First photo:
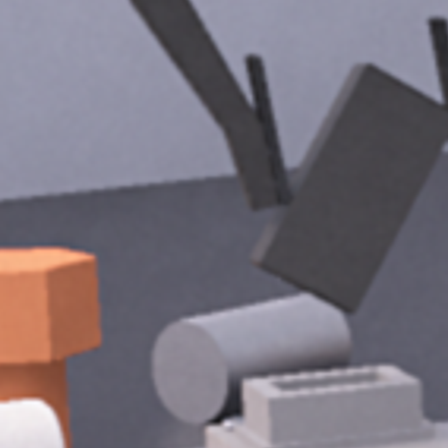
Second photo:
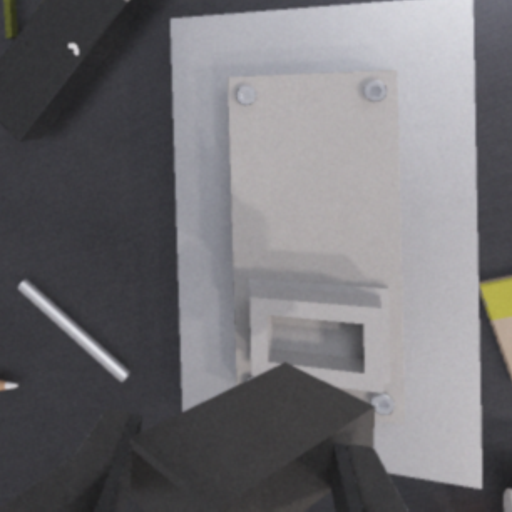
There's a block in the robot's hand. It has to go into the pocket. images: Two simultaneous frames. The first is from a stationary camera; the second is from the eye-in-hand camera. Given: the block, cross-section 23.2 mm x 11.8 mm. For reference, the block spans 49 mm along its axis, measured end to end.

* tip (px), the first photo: (300, 289)
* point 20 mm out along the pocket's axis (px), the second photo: (309, 378)

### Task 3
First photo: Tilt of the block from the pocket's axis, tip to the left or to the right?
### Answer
left

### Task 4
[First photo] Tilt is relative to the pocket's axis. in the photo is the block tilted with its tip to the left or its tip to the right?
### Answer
left
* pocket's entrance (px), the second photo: (314, 343)
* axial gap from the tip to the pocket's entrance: 1.91 cm
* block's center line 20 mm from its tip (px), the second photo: (271, 440)
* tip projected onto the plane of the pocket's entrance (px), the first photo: (304, 378)
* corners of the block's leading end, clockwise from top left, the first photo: (251, 264), (260, 268), (349, 314), (338, 310)
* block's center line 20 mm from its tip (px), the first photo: (344, 206)
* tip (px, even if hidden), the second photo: (328, 406)
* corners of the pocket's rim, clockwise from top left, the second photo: (266, 314), (363, 323), (364, 373), (267, 362)
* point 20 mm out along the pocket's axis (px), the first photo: (327, 287)
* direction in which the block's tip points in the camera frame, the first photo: [-0.46, 0.88, -0.09]

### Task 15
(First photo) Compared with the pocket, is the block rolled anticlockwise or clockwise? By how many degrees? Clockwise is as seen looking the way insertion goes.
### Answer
4 degrees clockwise

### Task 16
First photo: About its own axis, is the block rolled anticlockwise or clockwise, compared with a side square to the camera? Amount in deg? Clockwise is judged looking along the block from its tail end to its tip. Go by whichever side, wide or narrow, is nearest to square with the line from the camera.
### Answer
13 degrees anticlockwise

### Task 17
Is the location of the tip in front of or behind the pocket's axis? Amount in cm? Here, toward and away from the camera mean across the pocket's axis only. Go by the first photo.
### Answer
0.49 cm behind

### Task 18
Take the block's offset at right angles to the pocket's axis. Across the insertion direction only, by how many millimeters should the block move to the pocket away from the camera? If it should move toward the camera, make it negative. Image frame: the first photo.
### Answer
-4.9 mm

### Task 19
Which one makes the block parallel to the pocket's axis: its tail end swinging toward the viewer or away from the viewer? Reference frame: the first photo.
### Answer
toward

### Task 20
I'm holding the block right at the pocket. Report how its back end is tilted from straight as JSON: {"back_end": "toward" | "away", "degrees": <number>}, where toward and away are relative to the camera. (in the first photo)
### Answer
{"back_end": "away", "degrees": 10}
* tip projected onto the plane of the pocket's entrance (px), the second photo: (331, 369)
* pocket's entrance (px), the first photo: (331, 381)

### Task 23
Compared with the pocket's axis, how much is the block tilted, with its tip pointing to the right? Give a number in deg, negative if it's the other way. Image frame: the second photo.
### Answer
31

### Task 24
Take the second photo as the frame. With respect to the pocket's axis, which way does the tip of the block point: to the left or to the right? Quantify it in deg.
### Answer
31 degrees right
